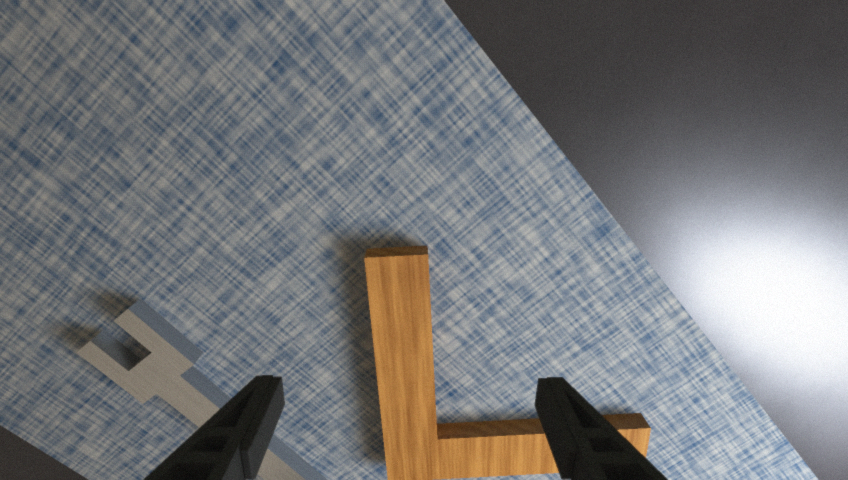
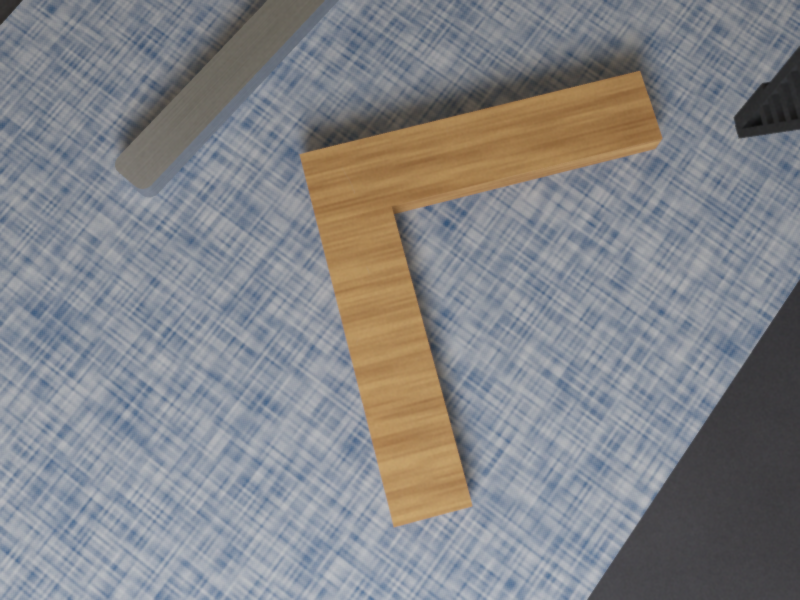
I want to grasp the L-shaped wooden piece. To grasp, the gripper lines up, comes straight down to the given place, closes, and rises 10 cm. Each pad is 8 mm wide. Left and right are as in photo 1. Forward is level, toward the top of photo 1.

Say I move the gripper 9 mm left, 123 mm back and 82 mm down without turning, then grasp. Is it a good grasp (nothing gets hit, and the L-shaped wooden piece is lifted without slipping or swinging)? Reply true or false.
false

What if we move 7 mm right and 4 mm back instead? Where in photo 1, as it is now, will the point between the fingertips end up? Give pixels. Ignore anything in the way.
(440, 404)

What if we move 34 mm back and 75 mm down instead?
(413, 337)

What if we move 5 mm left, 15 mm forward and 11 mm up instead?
(386, 368)
